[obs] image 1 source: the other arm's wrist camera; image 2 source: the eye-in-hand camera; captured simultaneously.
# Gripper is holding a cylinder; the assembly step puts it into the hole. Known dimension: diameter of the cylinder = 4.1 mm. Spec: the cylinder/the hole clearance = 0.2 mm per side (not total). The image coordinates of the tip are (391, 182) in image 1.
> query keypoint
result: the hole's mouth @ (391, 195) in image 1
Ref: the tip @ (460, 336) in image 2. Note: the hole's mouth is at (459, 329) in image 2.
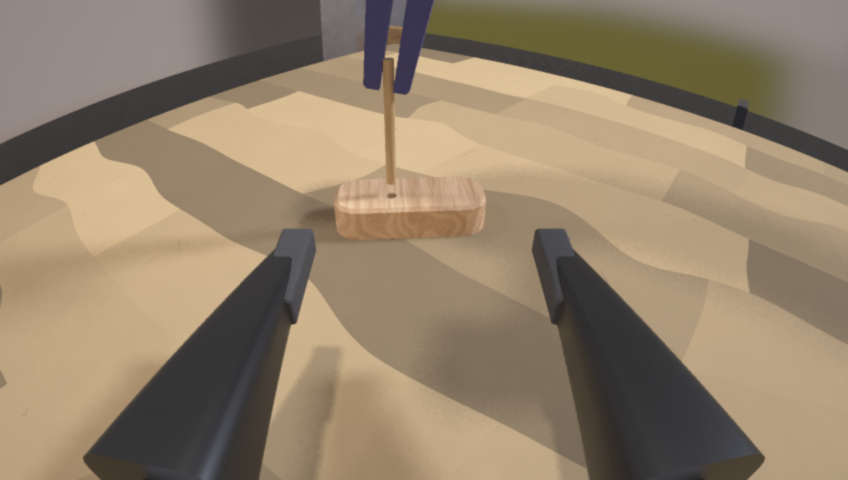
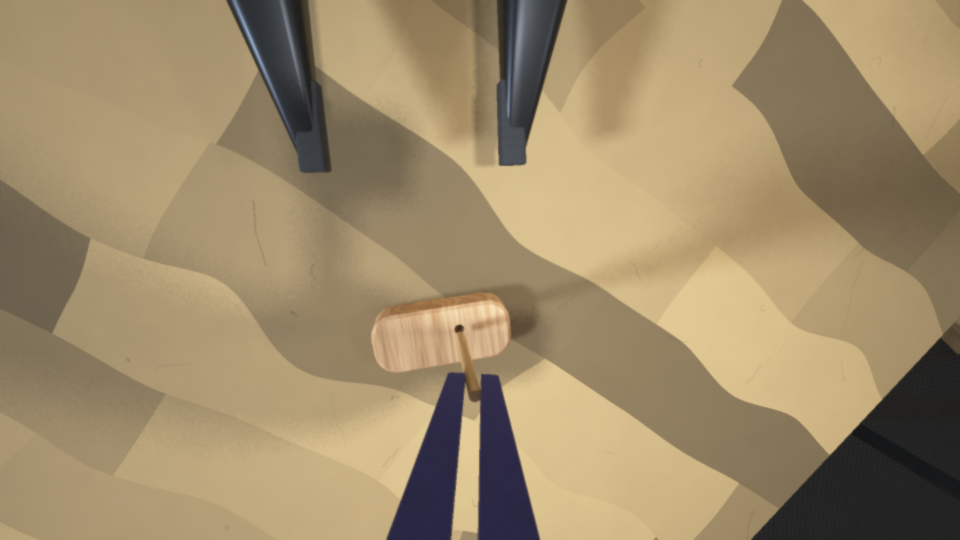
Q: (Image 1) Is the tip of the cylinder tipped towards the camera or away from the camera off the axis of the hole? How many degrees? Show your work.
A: If it were straight, the cylinder would be seen about 62° from end-on
It's seen about 59° from end-on
Its tail end leans 62 - 59 = 3° towards the camera, so its tip points away from the camera
=> away, 3°
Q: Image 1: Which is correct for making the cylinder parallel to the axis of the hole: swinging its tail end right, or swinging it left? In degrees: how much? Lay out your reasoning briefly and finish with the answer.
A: Tip at (391, 182)
50 mm back along its center line: (388, 62)
If it were straight, that would be at (388, 61)
The difference has a component of 0.5 px left
At about 2.79 px/mm, that's 0.5 / 2.79 = 0.2 mm
Its tail end leans asin(0.2 / 50) = 0° that way
=> 0°
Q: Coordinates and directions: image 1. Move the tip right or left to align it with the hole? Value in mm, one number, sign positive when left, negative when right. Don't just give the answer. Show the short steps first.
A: Tip at (391, 182), hole at (391, 195)
Gap along the axis ≈ 5.8 mm
Pushed straight in, it lands at (391, 194)
Its miss has a component of 0.6 px right
Scale that way ≈ 2.44 px/mm
Offset = 0.6 / 2.44 = 0.2 mm
=> +0.2
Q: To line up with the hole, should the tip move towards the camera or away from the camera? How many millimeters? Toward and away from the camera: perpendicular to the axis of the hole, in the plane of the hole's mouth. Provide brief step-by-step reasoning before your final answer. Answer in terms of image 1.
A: Image 1: tip at (391, 182), hole at (391, 195)
Image 2: tip at (460, 336), hole at (459, 329)
Let g be the gap along the axis, d the offset away from image 1's camera, and s the offset to the right in image 1
s ≈ 0.3 mm
In image 1 it looks 5.4 mm out along the axis: 0.87 g + 0.49 d = 5.4
In image 2 it looks 2.9 mm out along the axis: 0.4 g + 0.91 d - 0.08 s = 2.9
Solving: g = 5.8 mm, d = 0.6 mm
=> towards, 0.6 mm
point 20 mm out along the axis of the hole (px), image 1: (389, 150)
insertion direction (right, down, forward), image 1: [-0.01, 0.82, 0.57]
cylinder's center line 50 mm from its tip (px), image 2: (474, 393)
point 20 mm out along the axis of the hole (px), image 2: (464, 349)
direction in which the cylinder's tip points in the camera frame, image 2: [-0.14, -0.20, 0.97]
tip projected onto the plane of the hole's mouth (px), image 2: (459, 330)
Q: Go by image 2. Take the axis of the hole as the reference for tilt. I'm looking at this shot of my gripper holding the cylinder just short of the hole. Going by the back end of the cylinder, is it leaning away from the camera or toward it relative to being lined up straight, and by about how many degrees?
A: Toward the camera, 3°
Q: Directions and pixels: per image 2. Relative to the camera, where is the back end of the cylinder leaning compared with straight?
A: Toward the camera
